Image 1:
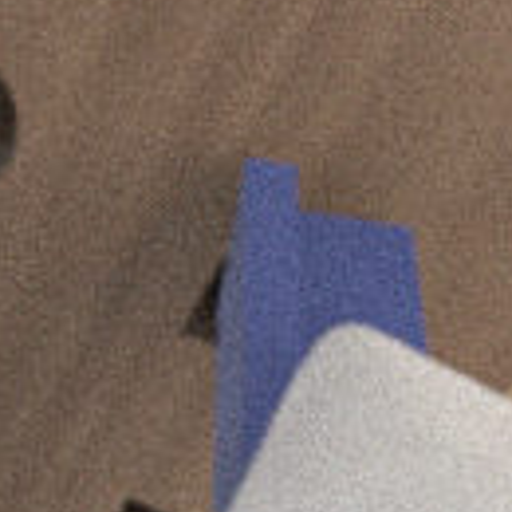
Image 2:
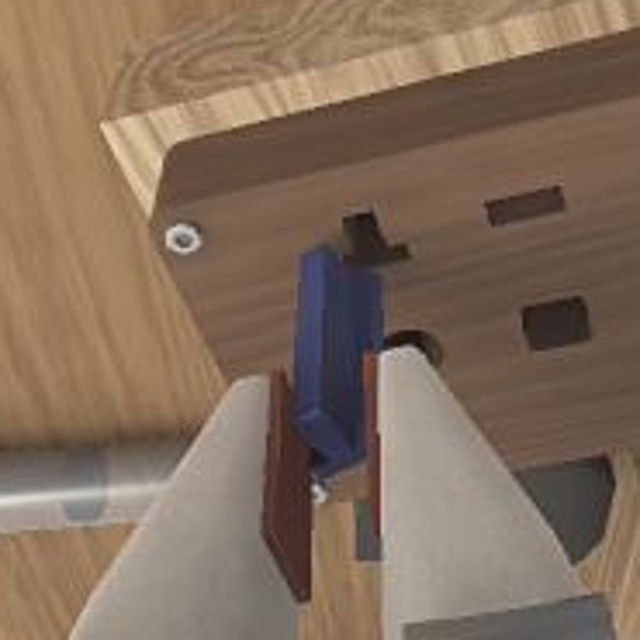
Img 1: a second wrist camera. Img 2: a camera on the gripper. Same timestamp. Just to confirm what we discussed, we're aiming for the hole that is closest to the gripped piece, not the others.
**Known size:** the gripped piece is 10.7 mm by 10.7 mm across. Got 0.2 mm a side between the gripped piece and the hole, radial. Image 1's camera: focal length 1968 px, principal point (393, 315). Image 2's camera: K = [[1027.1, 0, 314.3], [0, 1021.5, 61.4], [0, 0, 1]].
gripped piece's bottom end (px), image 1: (318, 241)
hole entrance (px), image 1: (297, 307)
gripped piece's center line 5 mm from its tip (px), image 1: (320, 285)
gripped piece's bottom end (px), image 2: (333, 268)
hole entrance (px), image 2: (367, 242)
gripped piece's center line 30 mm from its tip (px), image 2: (330, 418)
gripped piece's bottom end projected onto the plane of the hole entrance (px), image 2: (333, 258)
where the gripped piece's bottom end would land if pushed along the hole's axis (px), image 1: (320, 224)

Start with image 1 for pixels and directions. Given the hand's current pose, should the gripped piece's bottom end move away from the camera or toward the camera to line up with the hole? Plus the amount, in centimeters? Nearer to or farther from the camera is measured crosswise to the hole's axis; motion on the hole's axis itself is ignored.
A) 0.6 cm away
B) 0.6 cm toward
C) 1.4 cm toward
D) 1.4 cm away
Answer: A

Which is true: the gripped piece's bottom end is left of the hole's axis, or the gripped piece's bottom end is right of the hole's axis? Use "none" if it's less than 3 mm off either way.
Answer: none

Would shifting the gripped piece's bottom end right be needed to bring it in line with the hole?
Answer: no

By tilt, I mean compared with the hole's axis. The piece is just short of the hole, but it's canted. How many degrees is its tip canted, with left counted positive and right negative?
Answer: +3.7°

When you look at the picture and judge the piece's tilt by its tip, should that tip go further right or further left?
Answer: The tip should go further right.

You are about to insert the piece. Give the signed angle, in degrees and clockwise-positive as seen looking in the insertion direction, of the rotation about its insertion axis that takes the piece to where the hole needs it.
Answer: +19.1°
